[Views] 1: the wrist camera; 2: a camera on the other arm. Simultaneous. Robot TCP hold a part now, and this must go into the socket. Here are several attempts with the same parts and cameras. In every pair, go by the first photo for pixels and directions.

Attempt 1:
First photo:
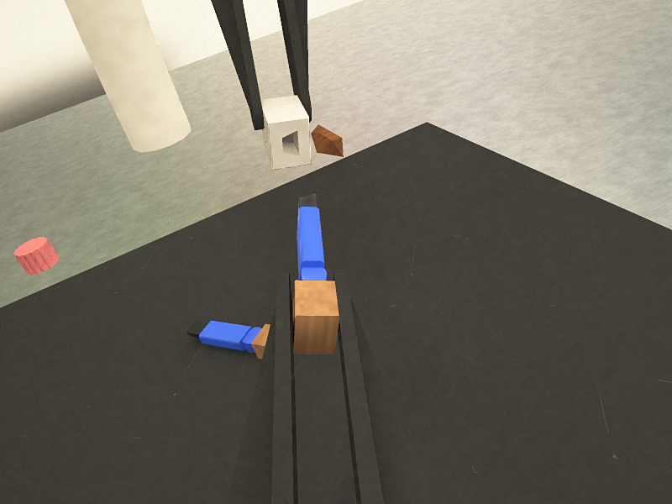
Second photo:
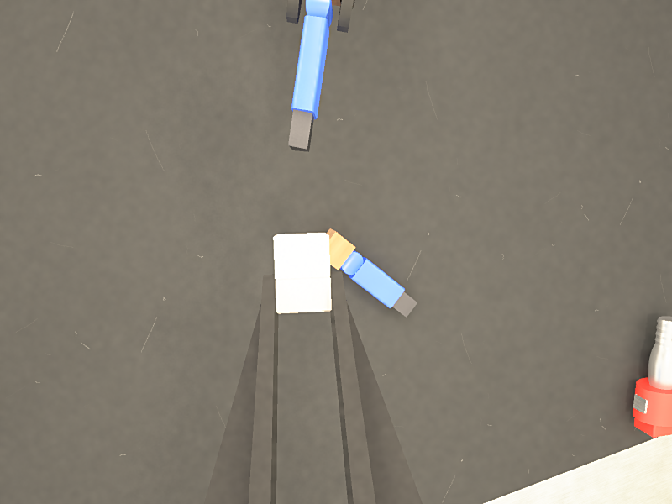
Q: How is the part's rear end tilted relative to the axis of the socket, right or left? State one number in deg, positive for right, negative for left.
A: -10
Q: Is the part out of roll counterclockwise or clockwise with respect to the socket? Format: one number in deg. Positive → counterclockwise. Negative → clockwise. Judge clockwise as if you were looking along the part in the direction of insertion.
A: -7
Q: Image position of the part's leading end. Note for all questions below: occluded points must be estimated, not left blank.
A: [306, 204]
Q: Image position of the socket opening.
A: [290, 144]
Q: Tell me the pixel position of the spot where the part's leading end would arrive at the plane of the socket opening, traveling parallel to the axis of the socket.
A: [291, 168]
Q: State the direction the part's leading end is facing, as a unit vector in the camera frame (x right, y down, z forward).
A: [-0.09, -0.62, 0.78]

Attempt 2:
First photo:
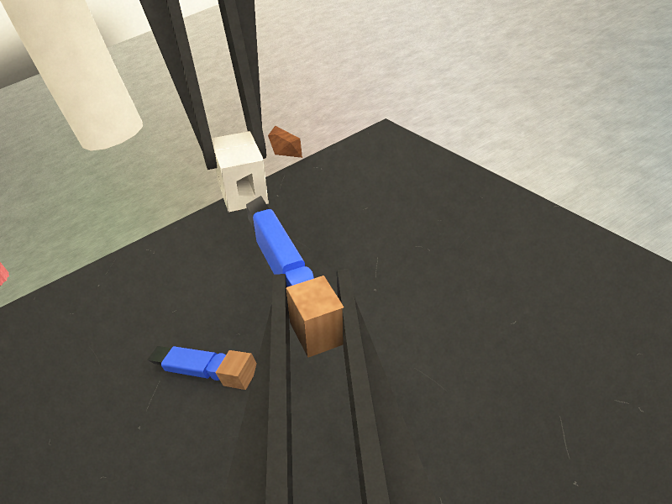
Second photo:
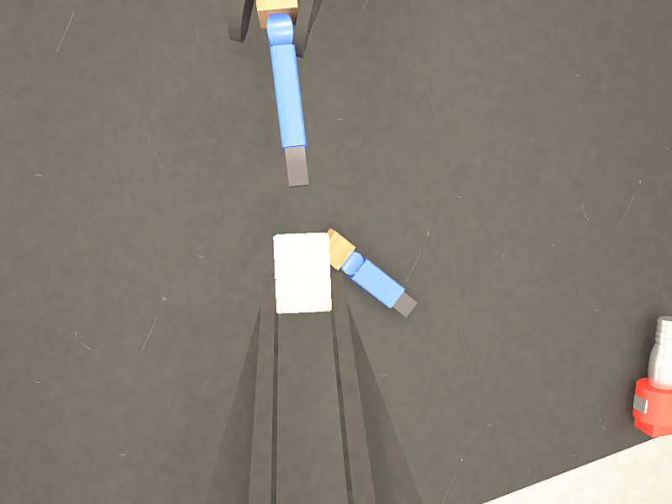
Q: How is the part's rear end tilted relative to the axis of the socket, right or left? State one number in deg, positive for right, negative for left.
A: 5
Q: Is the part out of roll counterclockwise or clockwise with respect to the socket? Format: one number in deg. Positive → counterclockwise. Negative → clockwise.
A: 0
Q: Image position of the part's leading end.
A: [254, 209]
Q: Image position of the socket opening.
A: [245, 186]
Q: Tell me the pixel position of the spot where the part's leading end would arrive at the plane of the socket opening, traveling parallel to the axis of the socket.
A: [245, 186]
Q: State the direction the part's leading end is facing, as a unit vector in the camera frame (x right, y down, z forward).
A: [-0.42, -0.58, 0.70]

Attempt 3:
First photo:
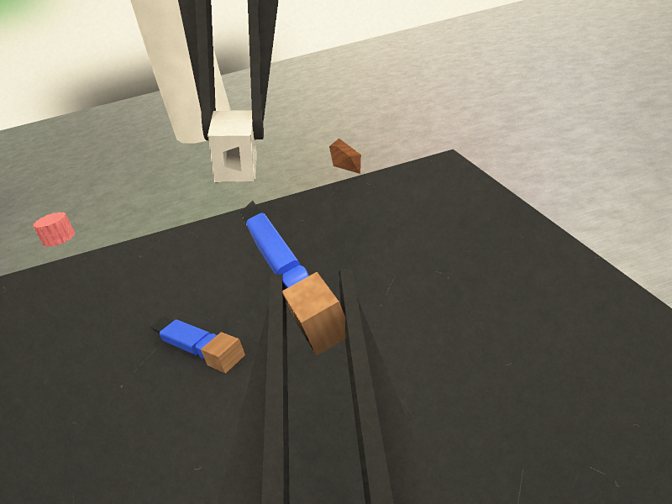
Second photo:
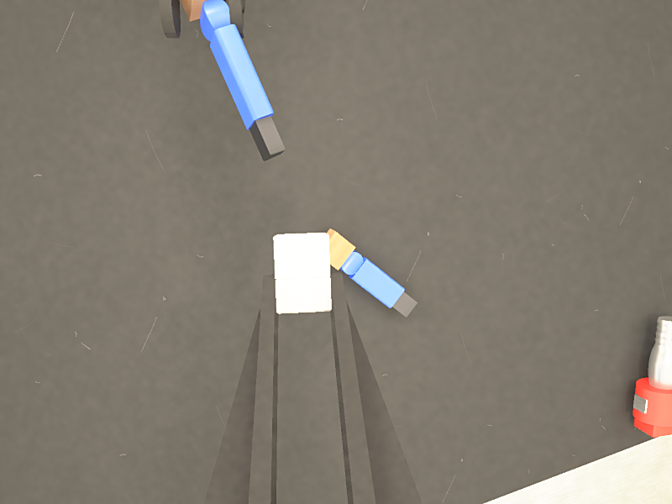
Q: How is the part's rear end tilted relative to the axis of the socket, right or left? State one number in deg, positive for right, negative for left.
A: 21
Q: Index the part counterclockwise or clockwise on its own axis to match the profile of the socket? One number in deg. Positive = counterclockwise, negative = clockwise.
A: -17
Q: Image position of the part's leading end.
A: [250, 214]
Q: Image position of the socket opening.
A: [232, 159]
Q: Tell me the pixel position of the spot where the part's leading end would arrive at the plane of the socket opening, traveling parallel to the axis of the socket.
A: [252, 178]
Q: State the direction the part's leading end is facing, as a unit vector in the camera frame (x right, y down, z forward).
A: [-0.45, -0.54, 0.72]

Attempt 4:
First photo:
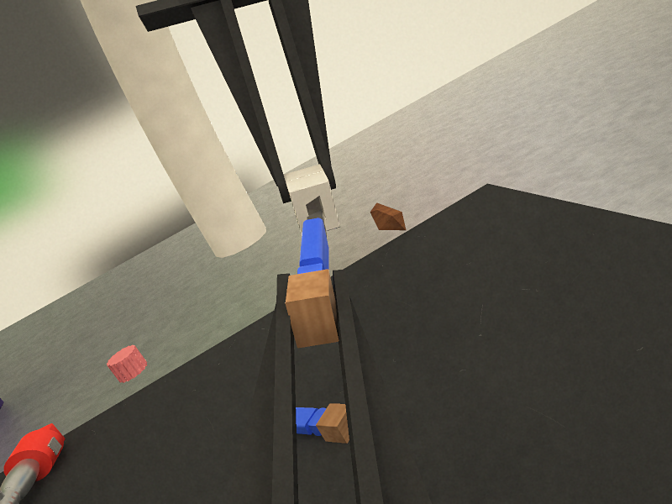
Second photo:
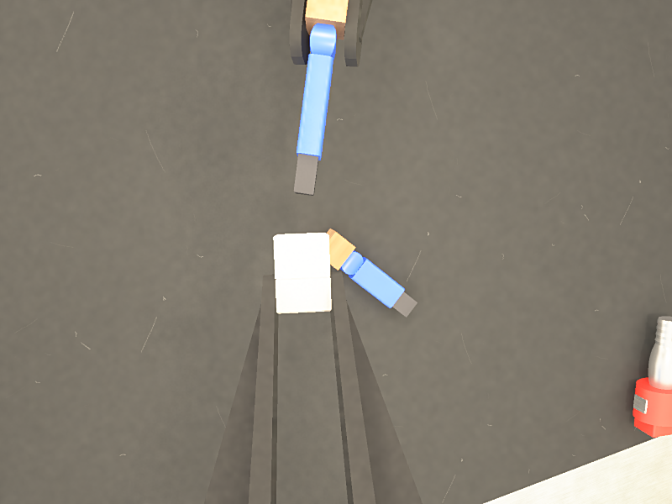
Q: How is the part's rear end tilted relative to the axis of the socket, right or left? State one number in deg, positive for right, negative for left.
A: -10
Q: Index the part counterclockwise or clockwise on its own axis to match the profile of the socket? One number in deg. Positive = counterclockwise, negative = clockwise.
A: 3
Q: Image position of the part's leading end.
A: [316, 222]
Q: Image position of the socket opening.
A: [315, 210]
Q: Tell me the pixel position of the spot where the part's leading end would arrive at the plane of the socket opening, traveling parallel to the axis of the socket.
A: [311, 210]
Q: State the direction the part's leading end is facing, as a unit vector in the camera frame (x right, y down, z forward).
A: [-0.02, -0.46, 0.89]
